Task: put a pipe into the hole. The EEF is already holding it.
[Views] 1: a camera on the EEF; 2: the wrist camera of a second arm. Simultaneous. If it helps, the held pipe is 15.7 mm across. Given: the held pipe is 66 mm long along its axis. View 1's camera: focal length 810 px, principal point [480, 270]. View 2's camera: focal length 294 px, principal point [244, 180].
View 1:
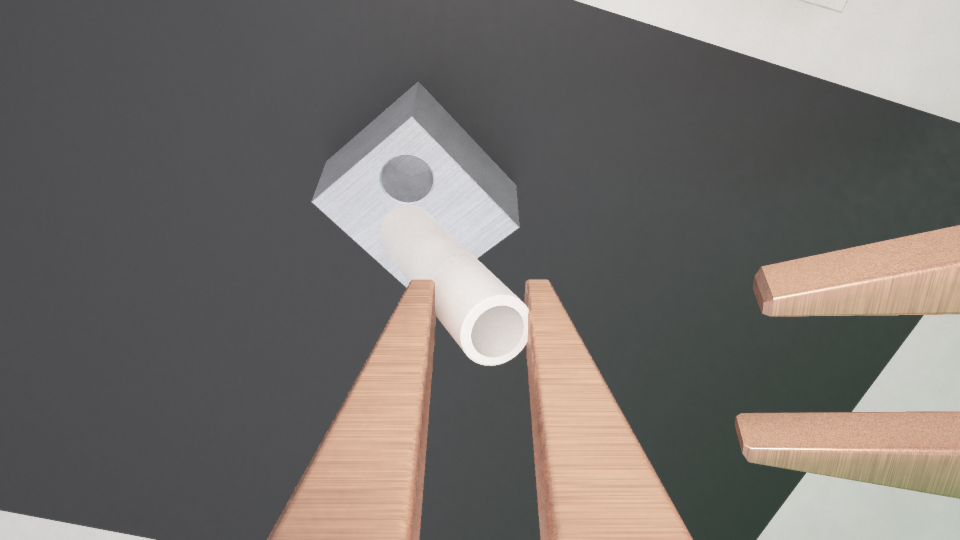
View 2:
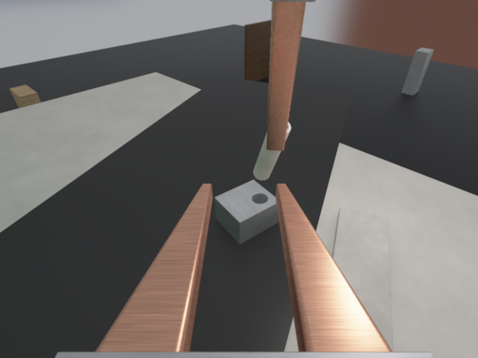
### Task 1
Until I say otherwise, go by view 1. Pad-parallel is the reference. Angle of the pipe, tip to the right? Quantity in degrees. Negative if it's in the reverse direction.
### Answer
-21
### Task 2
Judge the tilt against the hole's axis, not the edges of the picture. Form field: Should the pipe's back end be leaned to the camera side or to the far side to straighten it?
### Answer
The back end should be leaned 15° to the far side.
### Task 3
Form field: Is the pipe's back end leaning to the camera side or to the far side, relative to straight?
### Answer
The back end leans 15° to the camera side.
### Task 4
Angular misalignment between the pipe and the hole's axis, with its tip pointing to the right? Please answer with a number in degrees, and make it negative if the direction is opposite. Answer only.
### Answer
-18
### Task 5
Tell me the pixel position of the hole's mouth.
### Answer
[407, 180]
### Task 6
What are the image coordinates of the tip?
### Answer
[407, 232]
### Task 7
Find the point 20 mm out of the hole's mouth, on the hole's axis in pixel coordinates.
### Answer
[401, 211]
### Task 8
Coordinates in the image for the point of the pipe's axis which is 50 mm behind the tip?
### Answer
[469, 301]
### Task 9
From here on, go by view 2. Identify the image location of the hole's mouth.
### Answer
[259, 198]
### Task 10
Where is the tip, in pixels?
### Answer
[261, 173]
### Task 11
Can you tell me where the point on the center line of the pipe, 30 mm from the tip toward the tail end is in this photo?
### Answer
[269, 154]
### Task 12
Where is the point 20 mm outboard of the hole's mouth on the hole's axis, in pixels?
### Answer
[260, 182]
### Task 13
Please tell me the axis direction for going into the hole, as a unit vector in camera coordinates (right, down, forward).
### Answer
[0.00, 0.79, 0.61]
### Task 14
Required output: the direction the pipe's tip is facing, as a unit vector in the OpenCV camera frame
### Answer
[-0.16, 0.50, 0.85]
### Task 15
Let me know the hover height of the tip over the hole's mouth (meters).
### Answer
0.033 m
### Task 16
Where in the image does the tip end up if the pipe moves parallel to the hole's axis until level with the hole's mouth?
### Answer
[260, 199]
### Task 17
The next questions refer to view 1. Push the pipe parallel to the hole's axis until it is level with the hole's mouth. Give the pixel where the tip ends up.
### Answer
[415, 178]
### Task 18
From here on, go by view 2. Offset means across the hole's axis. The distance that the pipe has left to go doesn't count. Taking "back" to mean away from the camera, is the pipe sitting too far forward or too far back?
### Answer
too far forward
